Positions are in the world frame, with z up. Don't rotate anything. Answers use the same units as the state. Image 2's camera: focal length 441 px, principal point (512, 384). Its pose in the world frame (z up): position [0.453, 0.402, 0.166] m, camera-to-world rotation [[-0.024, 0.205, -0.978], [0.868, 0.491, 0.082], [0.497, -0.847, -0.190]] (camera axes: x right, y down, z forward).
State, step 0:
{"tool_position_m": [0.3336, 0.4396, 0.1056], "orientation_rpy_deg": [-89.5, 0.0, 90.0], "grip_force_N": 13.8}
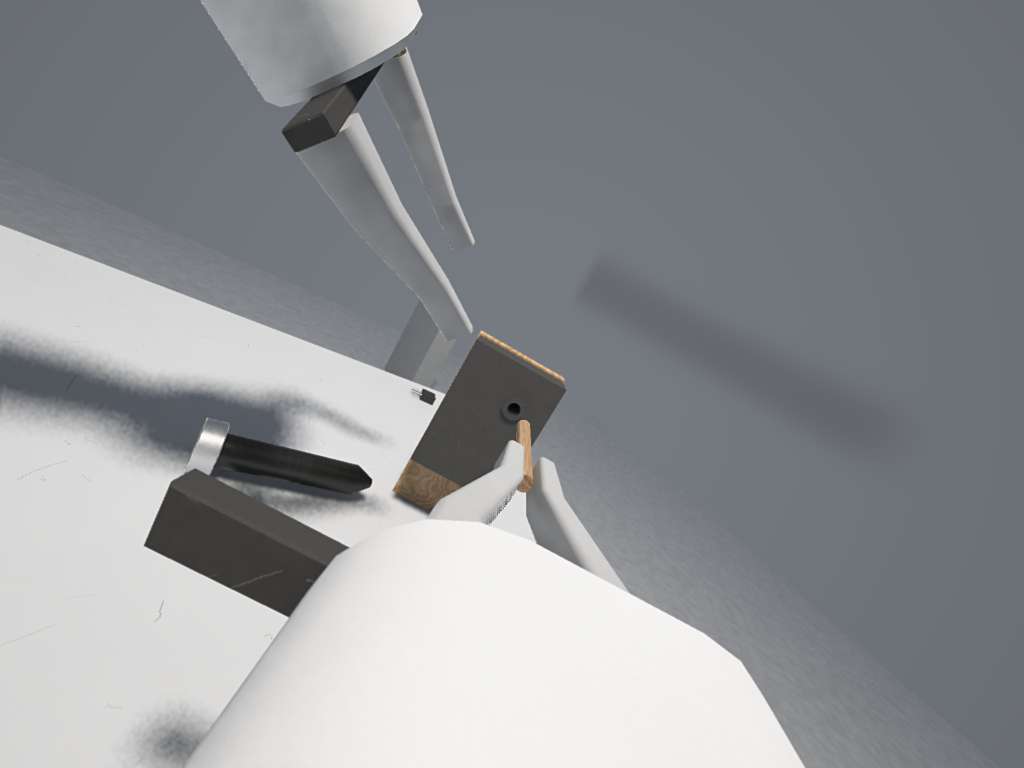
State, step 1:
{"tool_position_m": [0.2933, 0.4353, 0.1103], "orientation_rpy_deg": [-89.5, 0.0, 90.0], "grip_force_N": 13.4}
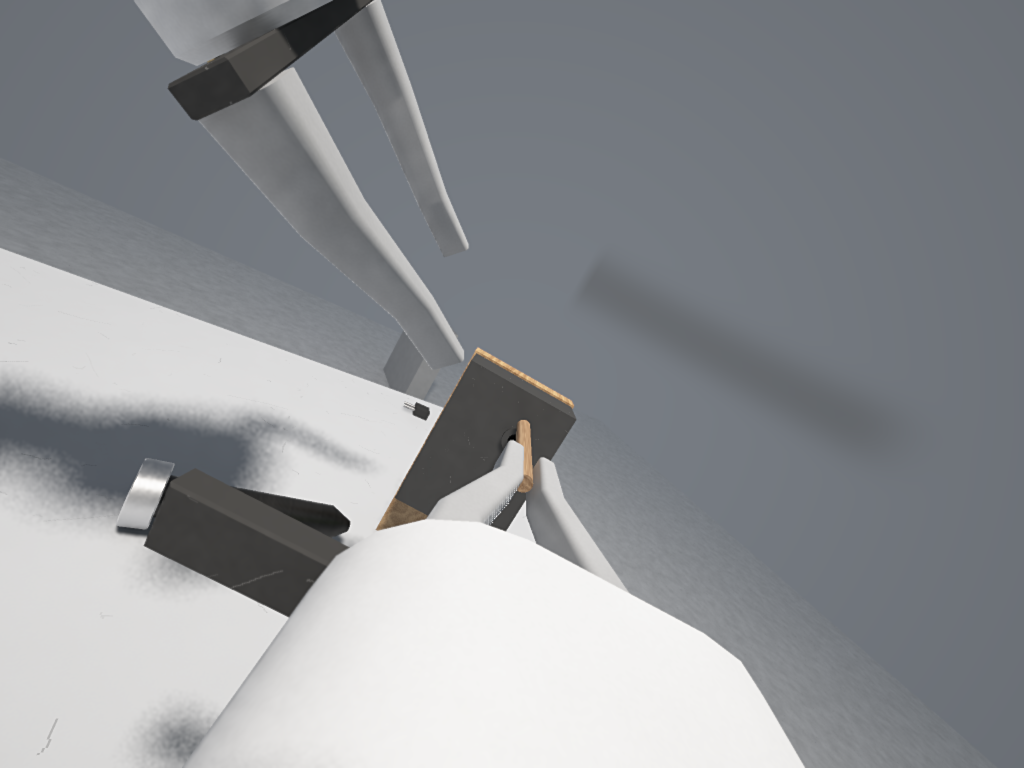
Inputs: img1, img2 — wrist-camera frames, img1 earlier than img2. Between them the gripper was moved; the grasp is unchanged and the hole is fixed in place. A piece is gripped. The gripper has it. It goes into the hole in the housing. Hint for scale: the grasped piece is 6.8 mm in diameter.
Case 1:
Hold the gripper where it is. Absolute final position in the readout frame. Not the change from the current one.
[0.2933, 0.4353, 0.1103]
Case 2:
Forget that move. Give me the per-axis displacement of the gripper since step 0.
[-0.0403, -0.0043, 0.0047]
